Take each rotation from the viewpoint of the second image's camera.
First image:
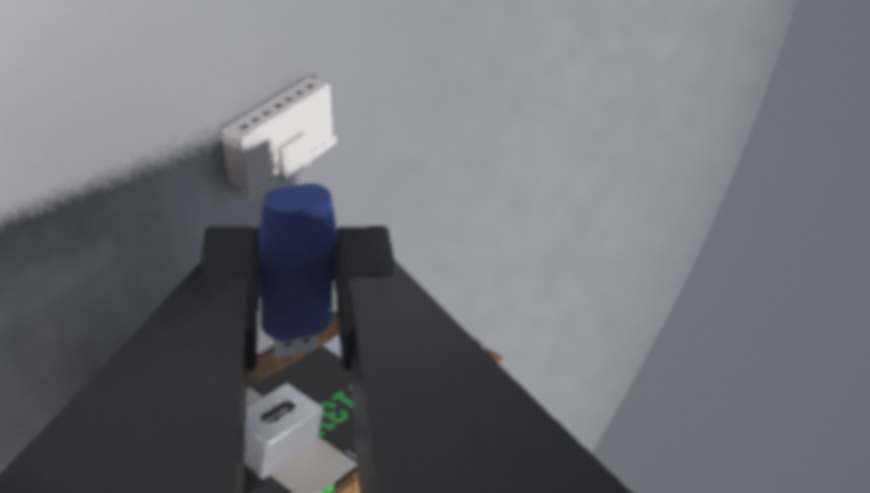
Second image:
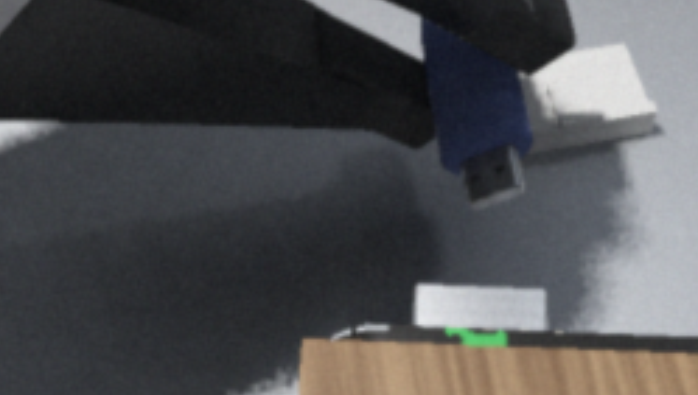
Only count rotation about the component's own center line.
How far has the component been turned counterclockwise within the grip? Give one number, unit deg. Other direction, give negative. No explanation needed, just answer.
-16
